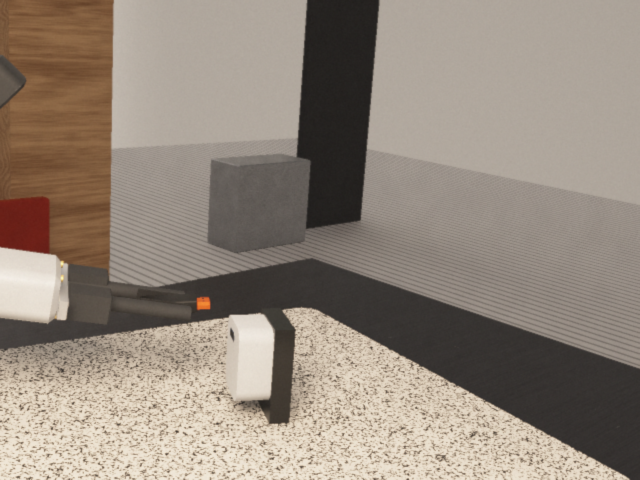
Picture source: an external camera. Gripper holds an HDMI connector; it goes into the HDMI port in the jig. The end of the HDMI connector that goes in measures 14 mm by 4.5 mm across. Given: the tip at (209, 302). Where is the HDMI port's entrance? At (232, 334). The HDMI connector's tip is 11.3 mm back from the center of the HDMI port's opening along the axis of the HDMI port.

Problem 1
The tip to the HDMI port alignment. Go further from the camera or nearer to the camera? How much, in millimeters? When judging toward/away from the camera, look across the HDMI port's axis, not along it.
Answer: Unclear from this view: probably between 37.0 mm nearer and 22.0 mm nearer. I'd look again from closer, or from another side.
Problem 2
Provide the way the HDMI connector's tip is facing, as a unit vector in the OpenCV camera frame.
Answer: [0.98, -0.03, 0.17]
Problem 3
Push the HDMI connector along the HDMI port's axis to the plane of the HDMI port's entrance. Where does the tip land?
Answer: (225, 302)
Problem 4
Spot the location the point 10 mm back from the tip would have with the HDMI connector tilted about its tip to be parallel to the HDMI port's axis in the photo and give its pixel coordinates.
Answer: (195, 302)
